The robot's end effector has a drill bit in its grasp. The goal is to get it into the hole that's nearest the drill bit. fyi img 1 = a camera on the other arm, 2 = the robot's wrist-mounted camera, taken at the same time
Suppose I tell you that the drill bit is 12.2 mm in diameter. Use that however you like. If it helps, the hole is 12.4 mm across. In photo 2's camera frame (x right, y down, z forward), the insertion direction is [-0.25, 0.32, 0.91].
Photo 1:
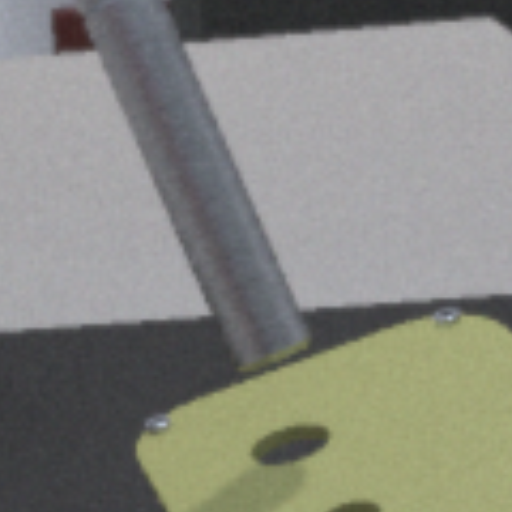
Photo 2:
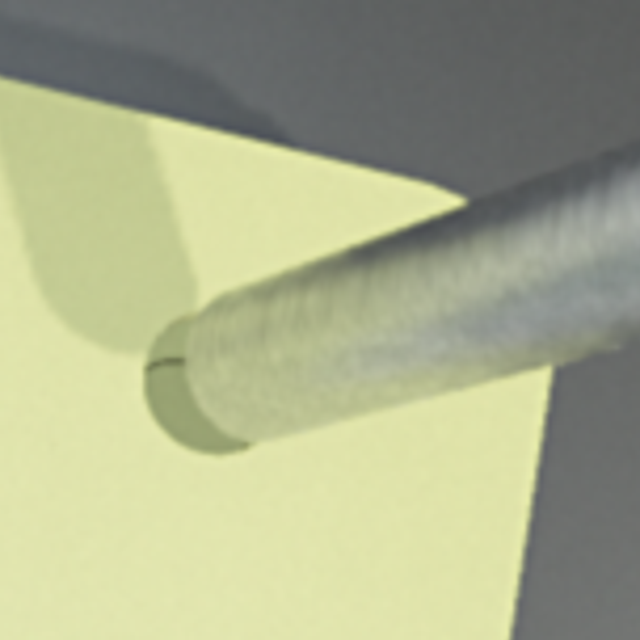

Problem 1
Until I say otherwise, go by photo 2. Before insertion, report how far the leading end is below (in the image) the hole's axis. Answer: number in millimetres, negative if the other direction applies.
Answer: 2
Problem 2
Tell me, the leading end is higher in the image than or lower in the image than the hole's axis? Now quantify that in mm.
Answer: 2 mm lower
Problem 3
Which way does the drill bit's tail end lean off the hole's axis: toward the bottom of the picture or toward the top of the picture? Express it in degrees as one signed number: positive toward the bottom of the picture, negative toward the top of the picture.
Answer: 0.9
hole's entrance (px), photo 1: (290, 444)
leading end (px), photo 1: (276, 359)
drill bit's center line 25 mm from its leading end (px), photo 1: (209, 206)
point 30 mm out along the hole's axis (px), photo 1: (235, 266)
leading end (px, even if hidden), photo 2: (245, 366)
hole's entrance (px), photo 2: (216, 381)
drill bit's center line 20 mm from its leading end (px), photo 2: (392, 320)
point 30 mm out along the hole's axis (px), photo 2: (286, 293)
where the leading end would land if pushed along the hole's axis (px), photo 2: (216, 402)
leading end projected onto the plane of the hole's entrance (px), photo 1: (300, 439)
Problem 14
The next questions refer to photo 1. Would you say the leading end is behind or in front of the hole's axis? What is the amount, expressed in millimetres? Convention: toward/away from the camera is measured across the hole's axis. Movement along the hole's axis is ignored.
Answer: 1 mm behind
